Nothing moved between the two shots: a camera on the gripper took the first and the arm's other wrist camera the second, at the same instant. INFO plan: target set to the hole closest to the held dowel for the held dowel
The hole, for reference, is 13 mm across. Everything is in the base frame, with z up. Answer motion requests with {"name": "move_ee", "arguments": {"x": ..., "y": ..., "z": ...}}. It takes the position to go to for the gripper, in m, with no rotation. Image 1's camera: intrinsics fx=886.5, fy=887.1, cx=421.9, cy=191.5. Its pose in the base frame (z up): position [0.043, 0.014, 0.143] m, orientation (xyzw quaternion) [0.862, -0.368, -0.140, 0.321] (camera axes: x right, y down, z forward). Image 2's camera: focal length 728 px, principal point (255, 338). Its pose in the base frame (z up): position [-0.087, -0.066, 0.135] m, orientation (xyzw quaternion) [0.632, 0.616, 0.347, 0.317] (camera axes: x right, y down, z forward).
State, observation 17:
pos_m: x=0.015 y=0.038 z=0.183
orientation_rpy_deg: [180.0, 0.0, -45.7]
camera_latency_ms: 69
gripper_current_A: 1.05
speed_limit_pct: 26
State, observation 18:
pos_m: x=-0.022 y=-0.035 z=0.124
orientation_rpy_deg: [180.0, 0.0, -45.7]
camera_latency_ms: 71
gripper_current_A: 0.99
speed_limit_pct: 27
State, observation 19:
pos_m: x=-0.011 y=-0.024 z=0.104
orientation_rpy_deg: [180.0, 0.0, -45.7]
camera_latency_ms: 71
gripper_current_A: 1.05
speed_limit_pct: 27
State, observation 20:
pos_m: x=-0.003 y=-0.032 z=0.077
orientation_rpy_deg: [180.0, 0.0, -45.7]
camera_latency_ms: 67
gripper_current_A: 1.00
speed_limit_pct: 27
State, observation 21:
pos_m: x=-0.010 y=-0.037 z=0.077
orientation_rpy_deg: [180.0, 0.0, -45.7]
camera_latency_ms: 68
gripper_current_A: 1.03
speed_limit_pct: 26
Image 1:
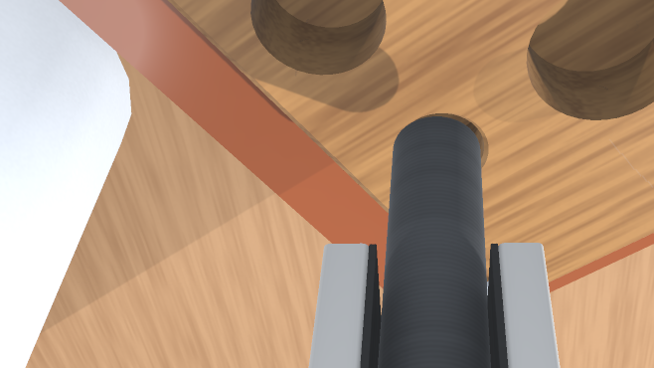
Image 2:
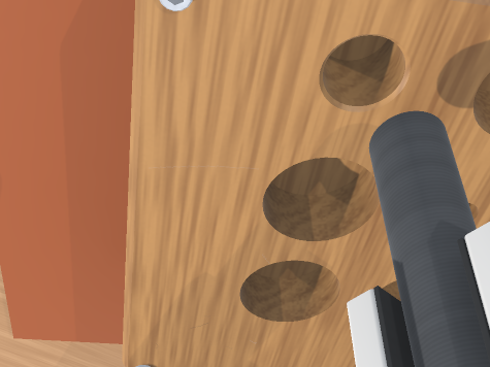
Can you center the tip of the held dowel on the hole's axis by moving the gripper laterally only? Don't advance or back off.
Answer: {"name": "move_ee", "arguments": {"x": -0.015, "y": -0.043, "z": 0.077}}
